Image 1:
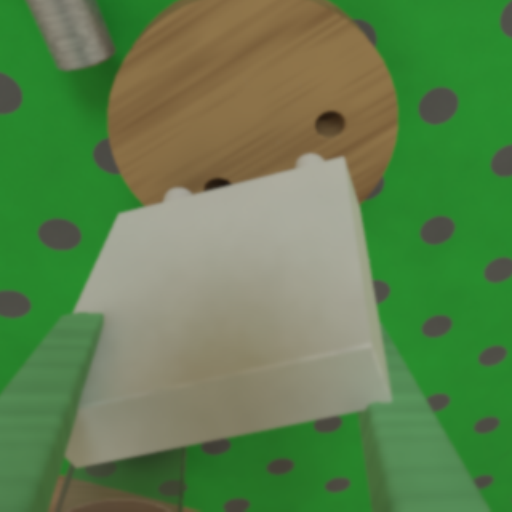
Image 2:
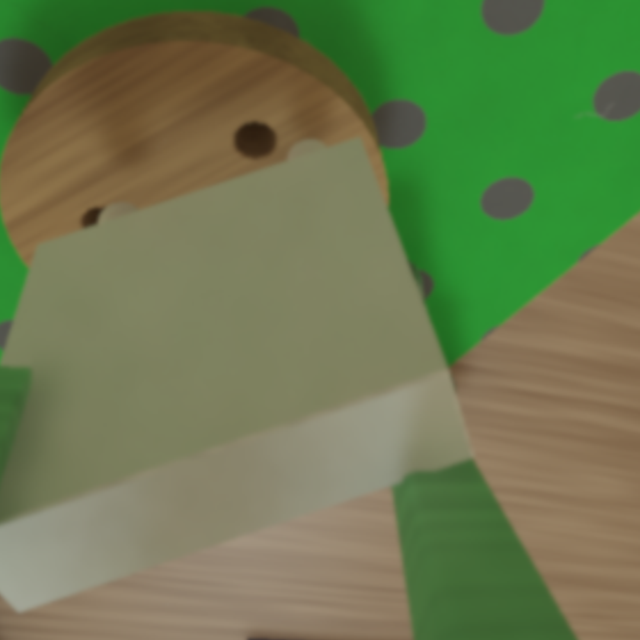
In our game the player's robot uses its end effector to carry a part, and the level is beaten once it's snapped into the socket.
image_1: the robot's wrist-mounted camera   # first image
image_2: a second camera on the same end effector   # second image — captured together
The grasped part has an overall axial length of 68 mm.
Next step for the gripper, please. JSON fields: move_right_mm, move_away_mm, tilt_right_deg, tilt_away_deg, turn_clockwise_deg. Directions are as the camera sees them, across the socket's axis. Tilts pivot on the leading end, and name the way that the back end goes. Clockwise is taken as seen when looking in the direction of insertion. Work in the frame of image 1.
{"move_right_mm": 8.9, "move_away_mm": -3.5, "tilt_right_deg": 5, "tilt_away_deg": -3, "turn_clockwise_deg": -15}
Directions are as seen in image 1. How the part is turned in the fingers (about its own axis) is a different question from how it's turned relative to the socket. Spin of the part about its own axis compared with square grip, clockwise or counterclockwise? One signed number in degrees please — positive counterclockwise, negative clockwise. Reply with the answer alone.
25
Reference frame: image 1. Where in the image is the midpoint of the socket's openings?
(273, 158)
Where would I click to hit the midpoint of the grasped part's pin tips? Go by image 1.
(244, 182)
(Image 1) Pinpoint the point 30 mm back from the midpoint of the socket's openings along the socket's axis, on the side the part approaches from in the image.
(279, 219)
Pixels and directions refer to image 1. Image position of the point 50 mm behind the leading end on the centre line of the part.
(223, 327)
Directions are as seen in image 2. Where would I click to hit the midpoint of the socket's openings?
(176, 183)
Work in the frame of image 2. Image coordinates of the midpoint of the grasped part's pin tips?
(215, 187)
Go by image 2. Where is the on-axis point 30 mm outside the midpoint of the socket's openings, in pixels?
(157, 285)
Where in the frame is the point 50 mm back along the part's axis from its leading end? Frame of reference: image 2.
(220, 382)
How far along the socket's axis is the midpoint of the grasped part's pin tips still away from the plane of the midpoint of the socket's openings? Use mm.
6.5 mm
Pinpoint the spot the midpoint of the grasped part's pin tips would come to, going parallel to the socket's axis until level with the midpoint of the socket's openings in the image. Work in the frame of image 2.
(217, 168)
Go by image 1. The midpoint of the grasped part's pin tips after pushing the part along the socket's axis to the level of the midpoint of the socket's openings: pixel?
(244, 170)
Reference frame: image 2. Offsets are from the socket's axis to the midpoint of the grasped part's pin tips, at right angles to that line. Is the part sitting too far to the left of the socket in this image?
No
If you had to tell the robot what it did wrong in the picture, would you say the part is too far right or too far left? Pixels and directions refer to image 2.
I'd say it's too far right.
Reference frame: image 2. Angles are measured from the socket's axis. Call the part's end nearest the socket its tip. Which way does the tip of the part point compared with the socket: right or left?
Left
